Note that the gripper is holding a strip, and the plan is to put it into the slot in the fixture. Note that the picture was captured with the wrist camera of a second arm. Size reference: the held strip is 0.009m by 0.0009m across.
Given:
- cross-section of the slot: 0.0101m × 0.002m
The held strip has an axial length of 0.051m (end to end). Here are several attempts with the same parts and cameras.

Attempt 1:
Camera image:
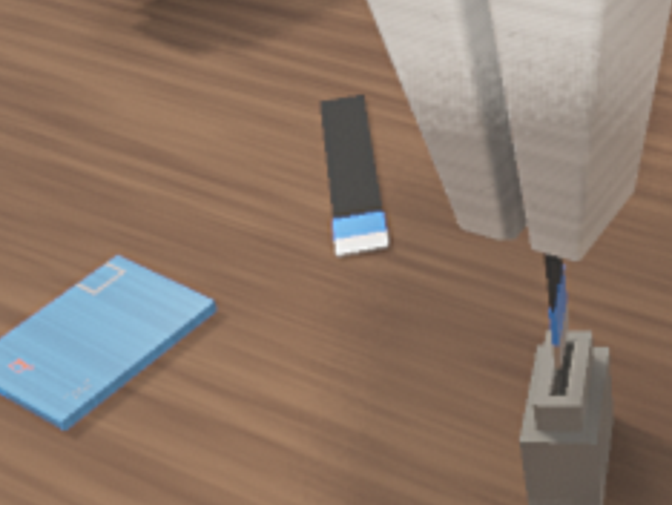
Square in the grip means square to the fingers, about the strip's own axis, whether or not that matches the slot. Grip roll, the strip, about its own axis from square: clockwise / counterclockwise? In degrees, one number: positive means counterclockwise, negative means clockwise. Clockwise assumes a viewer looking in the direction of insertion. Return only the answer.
21

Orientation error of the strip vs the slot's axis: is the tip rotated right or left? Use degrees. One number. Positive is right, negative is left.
0

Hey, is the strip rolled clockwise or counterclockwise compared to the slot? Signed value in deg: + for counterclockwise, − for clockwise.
0

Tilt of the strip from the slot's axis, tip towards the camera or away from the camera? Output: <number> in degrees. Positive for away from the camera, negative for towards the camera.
0

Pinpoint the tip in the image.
[562, 344]

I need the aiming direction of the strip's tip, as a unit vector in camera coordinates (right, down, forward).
[0.05, 0.75, 0.66]

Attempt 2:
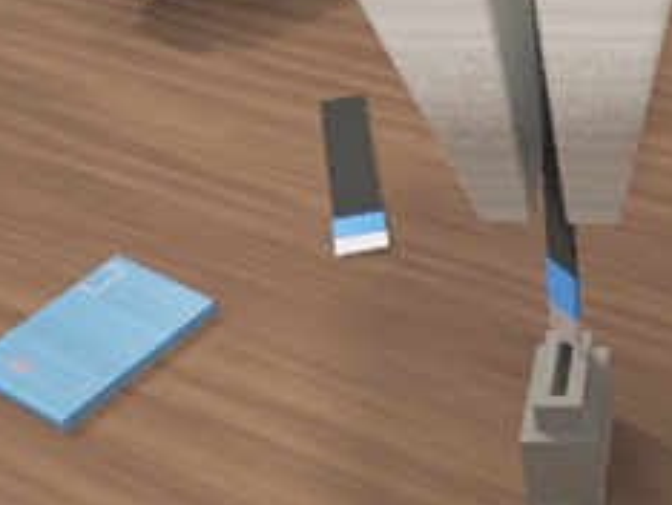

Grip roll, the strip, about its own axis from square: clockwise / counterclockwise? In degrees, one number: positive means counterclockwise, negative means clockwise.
31

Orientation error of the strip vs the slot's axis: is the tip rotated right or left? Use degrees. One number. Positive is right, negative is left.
-2

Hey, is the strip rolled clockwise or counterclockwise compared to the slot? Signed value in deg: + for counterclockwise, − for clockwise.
31

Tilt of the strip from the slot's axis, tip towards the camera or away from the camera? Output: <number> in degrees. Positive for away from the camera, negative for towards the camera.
-19

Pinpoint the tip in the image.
[566, 336]

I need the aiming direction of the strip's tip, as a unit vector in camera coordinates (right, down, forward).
[0.04, 0.93, 0.37]

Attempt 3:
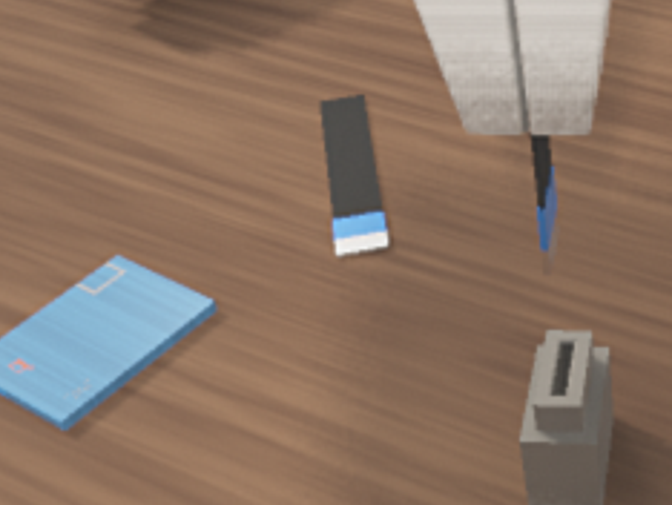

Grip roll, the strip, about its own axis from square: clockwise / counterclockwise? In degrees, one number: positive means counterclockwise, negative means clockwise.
0

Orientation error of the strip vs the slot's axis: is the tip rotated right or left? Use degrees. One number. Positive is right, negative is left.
0

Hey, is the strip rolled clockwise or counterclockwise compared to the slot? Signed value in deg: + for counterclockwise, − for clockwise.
0

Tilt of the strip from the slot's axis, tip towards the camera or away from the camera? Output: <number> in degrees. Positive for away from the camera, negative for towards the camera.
0

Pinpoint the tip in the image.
[551, 252]

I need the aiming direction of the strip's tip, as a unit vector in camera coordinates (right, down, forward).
[0.05, 0.76, 0.65]

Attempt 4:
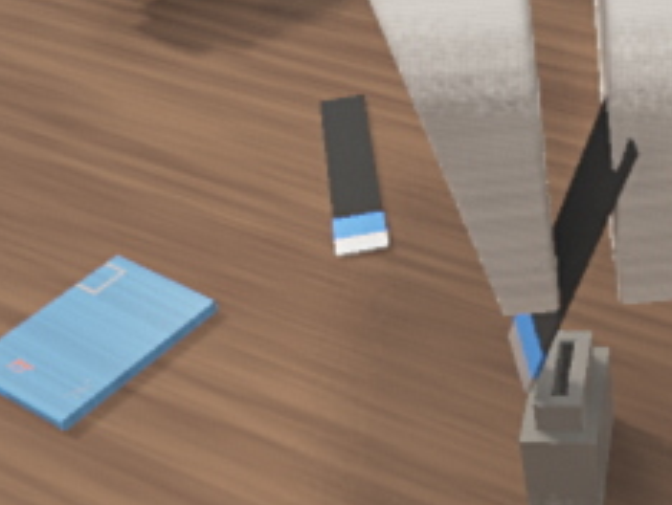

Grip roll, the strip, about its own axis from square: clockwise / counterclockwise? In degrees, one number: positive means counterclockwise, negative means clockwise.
12

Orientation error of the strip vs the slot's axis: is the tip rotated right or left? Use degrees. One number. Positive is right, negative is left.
-16

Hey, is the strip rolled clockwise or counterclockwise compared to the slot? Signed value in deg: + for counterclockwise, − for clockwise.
24

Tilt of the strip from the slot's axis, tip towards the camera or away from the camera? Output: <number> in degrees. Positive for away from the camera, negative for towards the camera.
17

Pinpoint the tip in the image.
[519, 363]

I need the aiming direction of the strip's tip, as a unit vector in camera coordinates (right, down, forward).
[-0.27, 0.54, 0.80]

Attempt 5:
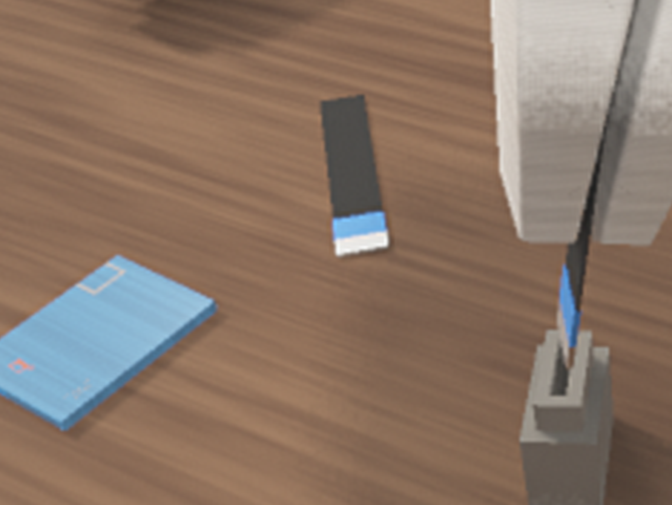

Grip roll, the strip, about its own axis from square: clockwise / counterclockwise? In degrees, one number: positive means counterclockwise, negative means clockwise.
-2

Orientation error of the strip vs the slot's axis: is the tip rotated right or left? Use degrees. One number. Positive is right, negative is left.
-9

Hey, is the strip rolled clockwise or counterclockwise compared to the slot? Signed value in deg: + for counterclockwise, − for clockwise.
15

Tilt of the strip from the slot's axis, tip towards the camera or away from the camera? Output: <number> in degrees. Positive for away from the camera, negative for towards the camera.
2

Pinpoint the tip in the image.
[564, 343]

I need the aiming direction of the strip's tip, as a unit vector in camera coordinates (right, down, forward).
[-0.12, 0.74, 0.66]

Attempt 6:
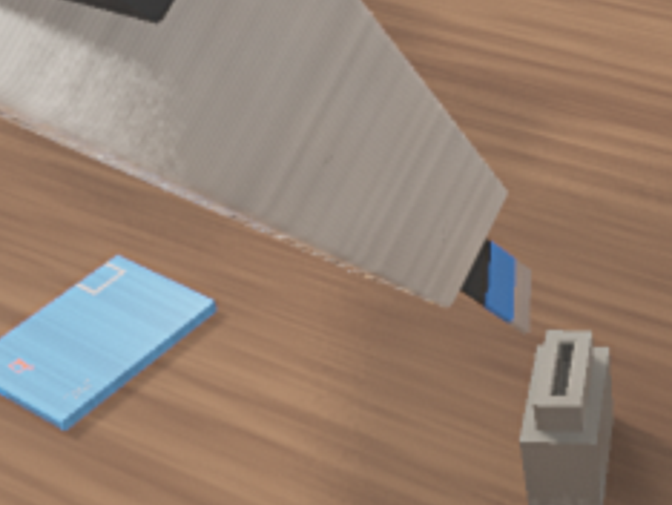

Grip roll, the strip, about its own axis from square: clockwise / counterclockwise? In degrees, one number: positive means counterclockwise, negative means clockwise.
28

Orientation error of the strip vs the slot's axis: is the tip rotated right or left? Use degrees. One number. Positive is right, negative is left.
28

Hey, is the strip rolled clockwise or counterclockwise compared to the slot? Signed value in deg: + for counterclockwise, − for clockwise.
-2

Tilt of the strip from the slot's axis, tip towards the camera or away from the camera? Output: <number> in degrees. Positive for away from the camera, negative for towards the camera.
21

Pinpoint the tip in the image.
[527, 302]

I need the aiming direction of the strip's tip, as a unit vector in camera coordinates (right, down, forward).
[0.46, 0.38, 0.80]

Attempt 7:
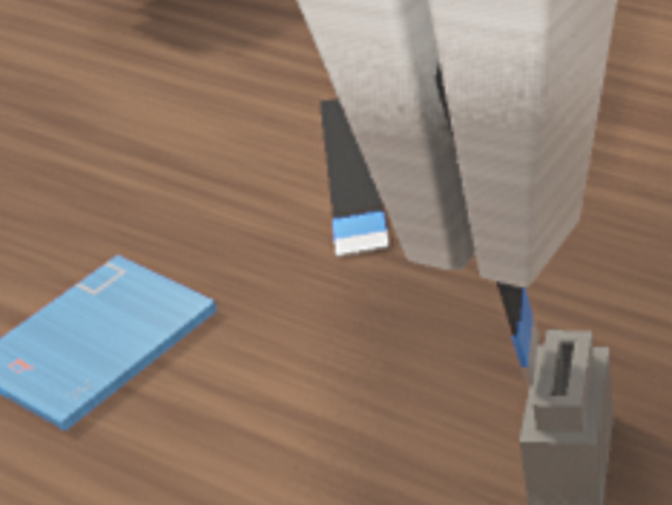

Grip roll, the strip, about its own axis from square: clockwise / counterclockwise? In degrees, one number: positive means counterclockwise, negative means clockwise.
20

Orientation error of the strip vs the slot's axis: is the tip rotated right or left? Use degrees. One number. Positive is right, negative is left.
6

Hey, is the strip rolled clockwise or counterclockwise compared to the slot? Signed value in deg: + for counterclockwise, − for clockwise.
2

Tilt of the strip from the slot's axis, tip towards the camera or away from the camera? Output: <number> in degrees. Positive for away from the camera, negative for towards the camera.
5

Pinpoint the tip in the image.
[532, 360]

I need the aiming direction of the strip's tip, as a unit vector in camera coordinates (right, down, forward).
[0.14, 0.68, 0.72]

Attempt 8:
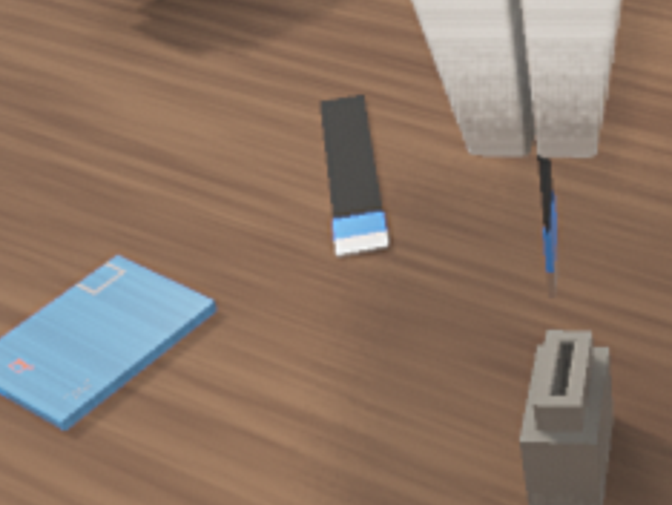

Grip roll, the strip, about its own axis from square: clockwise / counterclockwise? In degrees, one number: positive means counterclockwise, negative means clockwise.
4

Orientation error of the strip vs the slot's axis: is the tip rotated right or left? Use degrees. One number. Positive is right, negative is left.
-1

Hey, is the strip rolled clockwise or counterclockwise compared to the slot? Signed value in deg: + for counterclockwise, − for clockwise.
4

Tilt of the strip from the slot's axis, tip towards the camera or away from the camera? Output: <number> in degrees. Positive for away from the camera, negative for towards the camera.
-2

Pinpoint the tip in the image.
[554, 275]

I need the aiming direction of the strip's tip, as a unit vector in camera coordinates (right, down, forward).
[0.04, 0.78, 0.62]
